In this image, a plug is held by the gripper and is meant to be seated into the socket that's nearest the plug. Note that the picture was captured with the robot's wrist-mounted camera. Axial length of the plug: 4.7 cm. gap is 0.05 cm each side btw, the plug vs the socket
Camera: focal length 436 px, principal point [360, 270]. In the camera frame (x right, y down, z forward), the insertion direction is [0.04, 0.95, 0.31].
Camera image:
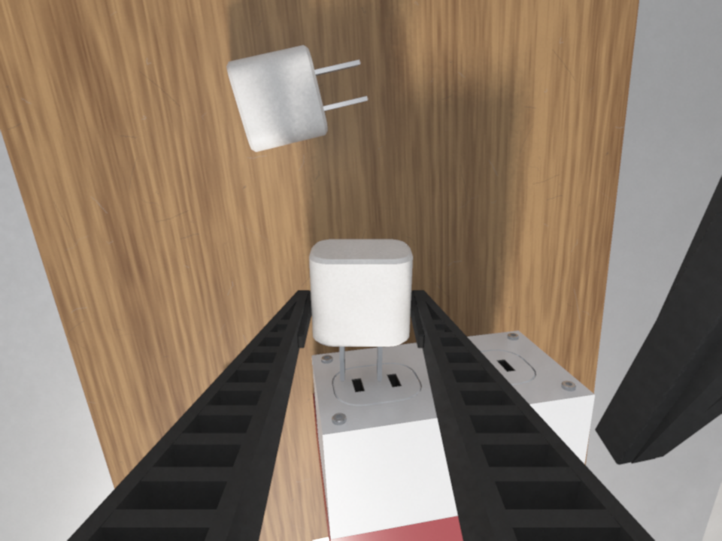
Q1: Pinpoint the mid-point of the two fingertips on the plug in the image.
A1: [360, 295]
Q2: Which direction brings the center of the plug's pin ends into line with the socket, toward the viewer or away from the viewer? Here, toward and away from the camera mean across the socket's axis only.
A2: toward
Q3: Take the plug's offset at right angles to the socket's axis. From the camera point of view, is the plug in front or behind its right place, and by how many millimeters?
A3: Behind, 2.0 mm
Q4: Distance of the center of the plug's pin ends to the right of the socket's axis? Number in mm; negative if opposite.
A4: -5.2
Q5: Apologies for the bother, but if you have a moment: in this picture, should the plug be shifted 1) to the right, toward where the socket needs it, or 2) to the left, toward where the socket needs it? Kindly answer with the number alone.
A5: 1
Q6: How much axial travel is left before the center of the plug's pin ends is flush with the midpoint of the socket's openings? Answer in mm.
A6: 1.5 mm
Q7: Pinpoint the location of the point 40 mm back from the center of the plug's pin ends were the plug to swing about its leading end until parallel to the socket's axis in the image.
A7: [356, 267]
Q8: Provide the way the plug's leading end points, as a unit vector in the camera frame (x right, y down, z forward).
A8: [0.00, 0.93, 0.37]
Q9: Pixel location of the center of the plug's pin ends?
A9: [360, 376]
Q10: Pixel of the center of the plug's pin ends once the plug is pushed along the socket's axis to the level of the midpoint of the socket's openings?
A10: [361, 380]
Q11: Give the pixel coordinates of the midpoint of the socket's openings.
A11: [376, 382]
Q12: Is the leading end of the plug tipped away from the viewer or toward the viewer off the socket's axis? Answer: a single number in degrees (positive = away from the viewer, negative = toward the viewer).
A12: 3
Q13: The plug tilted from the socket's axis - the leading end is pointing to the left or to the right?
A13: left
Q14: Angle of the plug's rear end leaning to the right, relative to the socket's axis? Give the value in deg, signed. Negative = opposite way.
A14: 2
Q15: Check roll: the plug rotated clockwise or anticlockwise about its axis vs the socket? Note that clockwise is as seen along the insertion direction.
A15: clockwise
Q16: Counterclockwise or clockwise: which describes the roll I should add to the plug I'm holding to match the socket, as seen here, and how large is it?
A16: Counterclockwise, 10°.
